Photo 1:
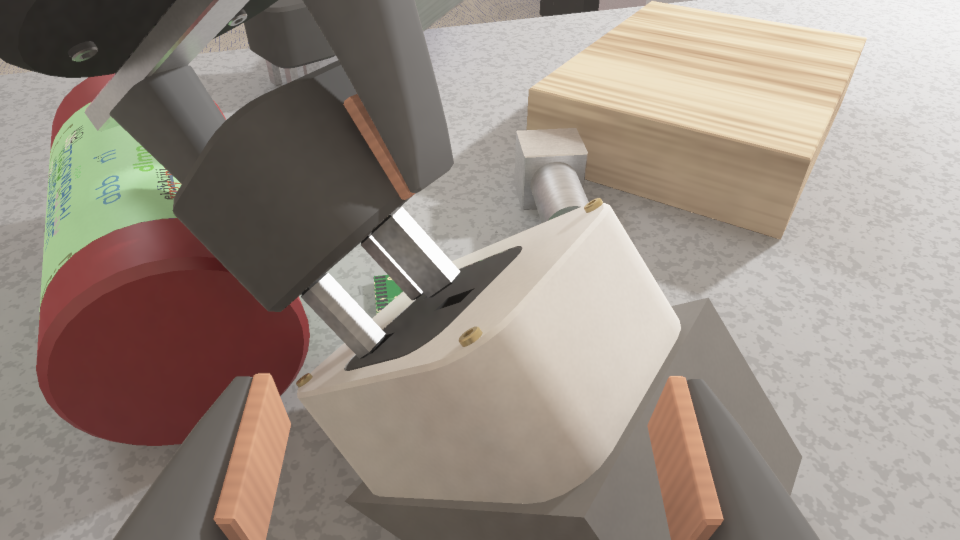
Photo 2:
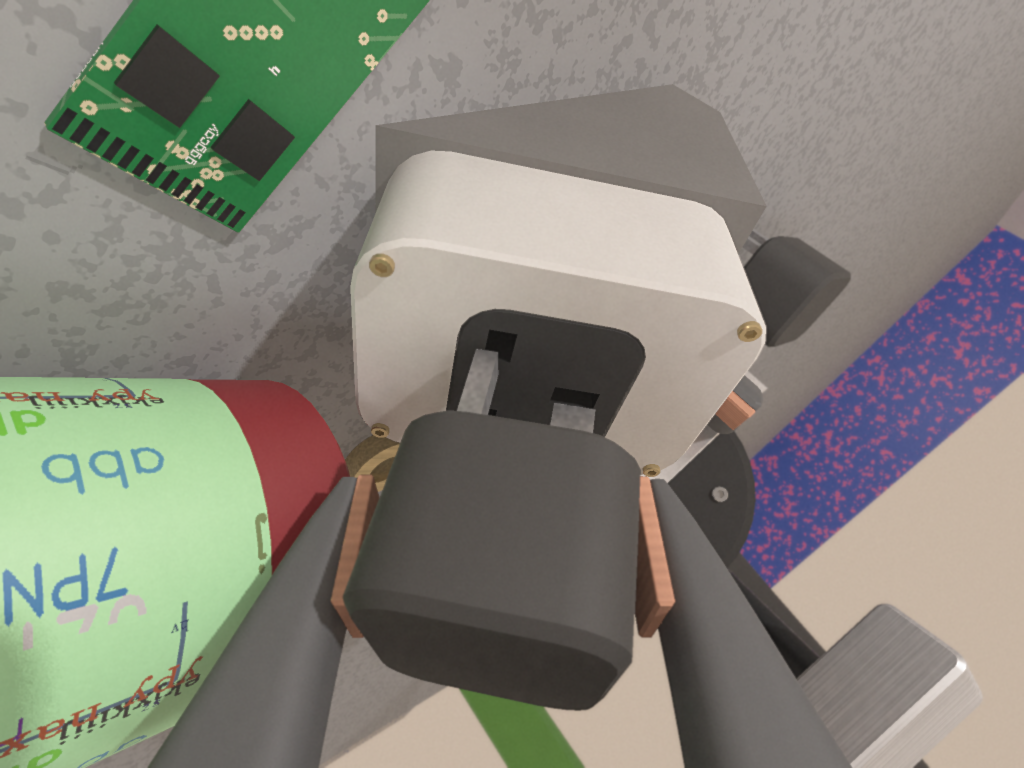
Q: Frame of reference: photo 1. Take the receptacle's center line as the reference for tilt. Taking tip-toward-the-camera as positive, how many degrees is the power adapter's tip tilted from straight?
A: 3.8 degrees

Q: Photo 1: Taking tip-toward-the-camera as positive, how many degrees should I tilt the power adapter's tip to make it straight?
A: -3.8 degrees

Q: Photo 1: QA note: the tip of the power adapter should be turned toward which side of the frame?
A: Left

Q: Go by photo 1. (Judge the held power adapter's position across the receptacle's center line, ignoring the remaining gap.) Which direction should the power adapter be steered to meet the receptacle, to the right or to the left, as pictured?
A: It should be steered to the right.

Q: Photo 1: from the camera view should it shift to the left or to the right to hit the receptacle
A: to the right
